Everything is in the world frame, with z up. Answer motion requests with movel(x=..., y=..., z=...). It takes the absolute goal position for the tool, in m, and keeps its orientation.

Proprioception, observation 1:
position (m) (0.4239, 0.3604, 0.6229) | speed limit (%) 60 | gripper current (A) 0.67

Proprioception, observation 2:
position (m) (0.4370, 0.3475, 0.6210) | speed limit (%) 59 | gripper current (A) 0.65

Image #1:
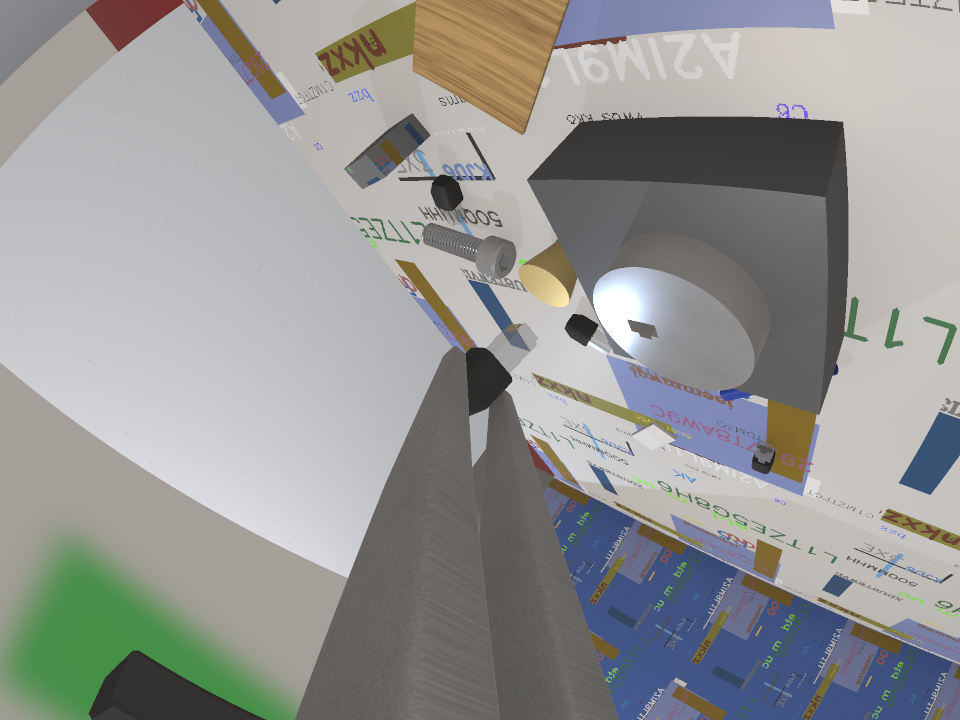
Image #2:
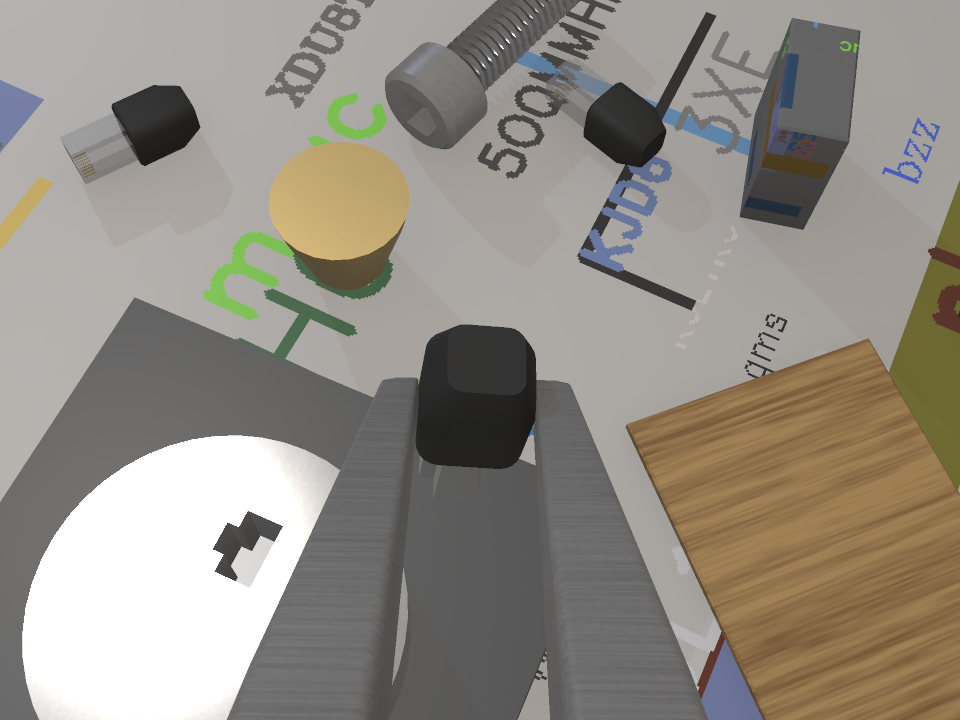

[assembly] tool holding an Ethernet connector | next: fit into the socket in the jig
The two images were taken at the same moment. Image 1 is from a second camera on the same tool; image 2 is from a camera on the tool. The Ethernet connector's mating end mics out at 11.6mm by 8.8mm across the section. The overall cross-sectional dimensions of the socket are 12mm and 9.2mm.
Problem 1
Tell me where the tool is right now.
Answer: (0.4370, 0.3475, 0.6210)
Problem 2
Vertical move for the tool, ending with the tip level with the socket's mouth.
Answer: movel(x=0.4370, y=0.3475, z=0.5880)
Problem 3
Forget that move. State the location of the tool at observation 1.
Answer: (0.4239, 0.3604, 0.6229)
